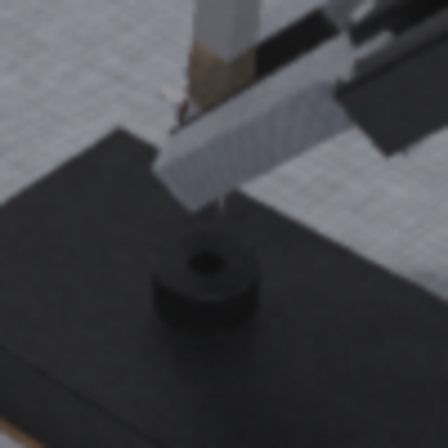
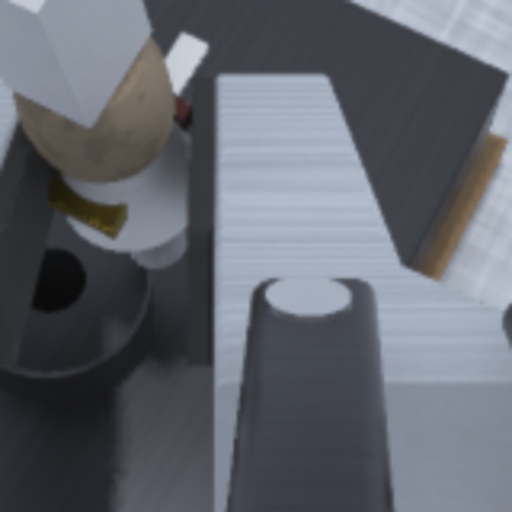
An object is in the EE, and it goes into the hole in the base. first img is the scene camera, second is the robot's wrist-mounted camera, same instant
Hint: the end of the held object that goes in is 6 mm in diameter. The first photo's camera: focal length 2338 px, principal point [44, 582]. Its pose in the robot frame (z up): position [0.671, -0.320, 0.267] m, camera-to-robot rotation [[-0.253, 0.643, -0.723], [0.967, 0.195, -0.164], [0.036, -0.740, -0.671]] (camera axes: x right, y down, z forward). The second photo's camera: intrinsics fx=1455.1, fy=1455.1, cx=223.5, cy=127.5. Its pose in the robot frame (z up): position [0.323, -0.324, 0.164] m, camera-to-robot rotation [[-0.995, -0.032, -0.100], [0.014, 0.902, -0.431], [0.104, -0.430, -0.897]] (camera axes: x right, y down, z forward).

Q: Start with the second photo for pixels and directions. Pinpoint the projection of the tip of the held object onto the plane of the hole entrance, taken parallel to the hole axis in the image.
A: [158, 255]

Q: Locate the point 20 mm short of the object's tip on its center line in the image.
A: [123, 161]

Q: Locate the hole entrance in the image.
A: [51, 279]

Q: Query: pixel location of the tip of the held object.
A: [157, 239]

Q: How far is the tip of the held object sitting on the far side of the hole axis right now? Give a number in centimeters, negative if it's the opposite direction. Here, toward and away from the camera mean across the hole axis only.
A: 0.09

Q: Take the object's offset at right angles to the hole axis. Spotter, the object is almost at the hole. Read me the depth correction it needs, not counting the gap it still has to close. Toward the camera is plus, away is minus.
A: +0.9 mm

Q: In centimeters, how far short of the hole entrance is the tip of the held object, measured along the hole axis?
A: 0.38 cm

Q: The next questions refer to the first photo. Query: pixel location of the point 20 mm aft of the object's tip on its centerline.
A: [214, 127]

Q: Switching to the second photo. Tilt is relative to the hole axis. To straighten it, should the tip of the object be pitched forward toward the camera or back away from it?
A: The tip should be pitched forward toward the camera.

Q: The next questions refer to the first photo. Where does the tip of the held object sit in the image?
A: [205, 209]

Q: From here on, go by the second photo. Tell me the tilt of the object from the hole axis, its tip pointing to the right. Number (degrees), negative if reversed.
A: 7

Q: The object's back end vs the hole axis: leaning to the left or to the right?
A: Left

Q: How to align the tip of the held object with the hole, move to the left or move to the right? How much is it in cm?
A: 1.06 cm left

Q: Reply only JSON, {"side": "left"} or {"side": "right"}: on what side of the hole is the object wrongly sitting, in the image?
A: {"side": "right"}

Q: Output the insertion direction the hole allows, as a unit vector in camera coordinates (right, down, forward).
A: [-0.02, 0.47, 0.88]

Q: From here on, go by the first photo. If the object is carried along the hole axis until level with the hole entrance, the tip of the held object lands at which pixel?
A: [205, 226]

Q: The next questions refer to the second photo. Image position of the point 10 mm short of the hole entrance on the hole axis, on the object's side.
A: [41, 237]

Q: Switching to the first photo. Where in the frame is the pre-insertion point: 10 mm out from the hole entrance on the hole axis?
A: [208, 218]

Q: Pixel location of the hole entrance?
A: [207, 263]

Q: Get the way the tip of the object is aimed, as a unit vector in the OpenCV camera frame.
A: [-0.02, 0.59, 0.81]

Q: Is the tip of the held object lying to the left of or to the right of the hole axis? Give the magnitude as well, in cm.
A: 0.04 cm left
